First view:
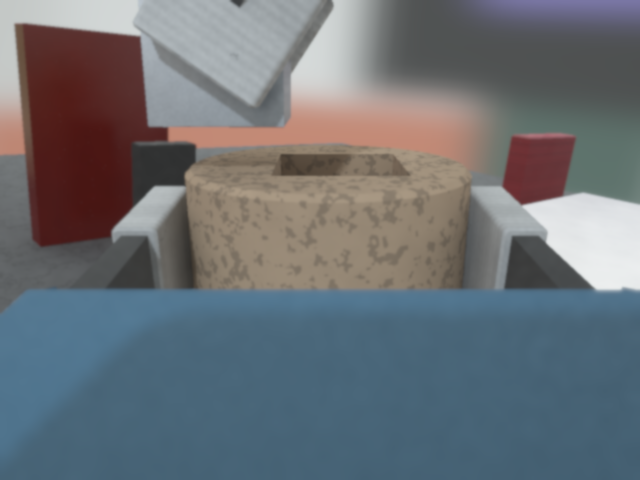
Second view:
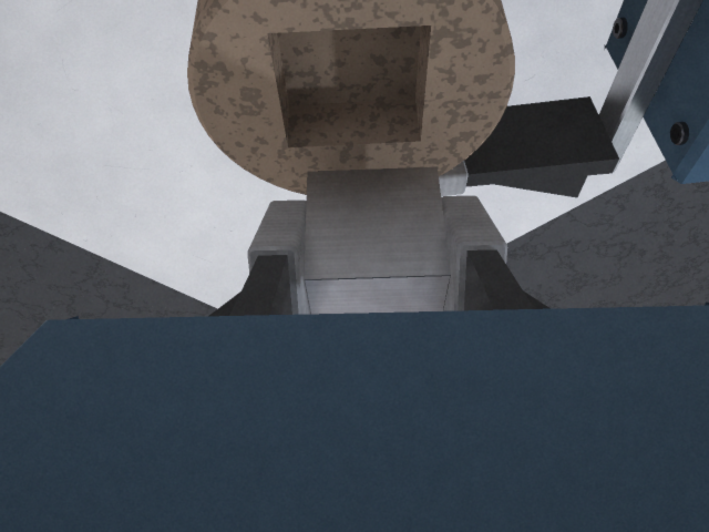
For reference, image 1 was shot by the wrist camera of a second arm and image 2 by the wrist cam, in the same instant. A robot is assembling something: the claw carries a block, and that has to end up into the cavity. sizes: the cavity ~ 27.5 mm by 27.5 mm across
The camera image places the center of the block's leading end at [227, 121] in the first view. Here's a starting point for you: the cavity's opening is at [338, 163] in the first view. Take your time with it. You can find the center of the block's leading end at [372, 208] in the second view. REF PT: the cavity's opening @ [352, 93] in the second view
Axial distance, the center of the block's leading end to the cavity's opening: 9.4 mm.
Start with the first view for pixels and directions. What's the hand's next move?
Shift the block 23.6 mm right and 1.7 mm away from the camera. Then push it straight in.
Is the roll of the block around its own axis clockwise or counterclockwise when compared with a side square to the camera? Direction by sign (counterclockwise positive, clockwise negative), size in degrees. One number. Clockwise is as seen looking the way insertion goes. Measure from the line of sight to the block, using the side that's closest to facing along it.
-10
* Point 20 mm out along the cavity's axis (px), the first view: [339, 68]
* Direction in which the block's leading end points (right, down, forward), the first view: [-0.01, 0.96, 0.29]
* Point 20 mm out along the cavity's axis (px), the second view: [356, 175]
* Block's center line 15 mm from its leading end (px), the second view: [375, 268]
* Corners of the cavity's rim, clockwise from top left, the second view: [267, 33], [431, 25], [420, 141], [287, 147]
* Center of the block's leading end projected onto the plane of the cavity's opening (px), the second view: [370, 174]
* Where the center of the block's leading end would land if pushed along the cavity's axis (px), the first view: [229, 166]
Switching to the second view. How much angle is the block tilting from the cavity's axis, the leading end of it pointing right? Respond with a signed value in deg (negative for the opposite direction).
1
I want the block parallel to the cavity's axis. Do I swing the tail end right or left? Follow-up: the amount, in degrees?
1° right
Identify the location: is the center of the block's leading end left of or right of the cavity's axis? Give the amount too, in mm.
2.7 mm right
